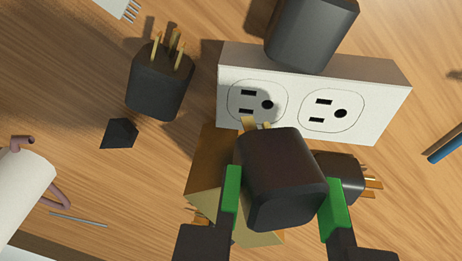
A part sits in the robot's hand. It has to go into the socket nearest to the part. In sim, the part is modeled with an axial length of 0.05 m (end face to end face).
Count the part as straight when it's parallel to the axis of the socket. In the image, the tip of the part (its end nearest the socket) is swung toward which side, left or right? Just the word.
left
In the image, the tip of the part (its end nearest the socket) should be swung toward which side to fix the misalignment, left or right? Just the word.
right
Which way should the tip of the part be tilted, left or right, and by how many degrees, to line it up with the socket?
Right, 17 degrees
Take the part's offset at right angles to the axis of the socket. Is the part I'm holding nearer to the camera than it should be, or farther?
It's farther than it should be.
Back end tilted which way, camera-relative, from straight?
Away from the camera.
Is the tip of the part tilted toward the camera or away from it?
toward
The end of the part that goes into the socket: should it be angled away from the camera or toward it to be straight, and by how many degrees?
Away from the camera, 2°
